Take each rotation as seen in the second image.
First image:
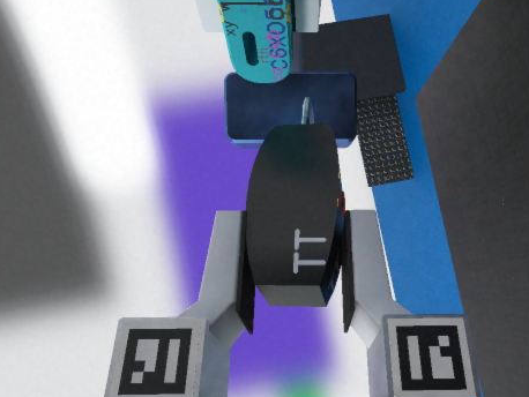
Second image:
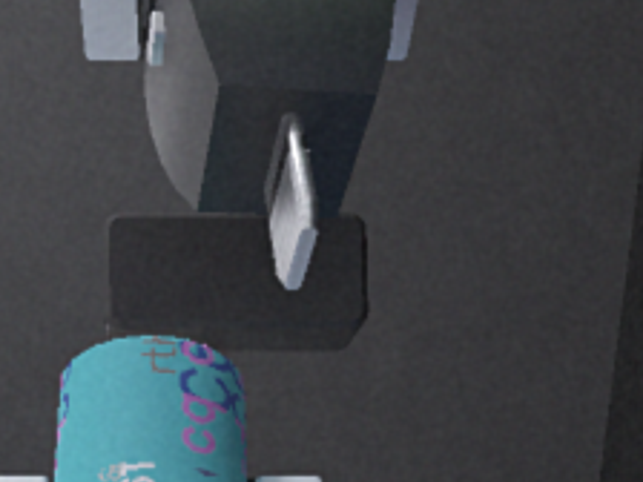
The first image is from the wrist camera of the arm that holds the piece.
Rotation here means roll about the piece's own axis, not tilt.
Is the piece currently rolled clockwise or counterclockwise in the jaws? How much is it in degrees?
7° clockwise
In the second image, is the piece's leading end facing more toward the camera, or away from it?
Toward
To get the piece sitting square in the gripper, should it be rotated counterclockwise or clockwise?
Counterclockwise
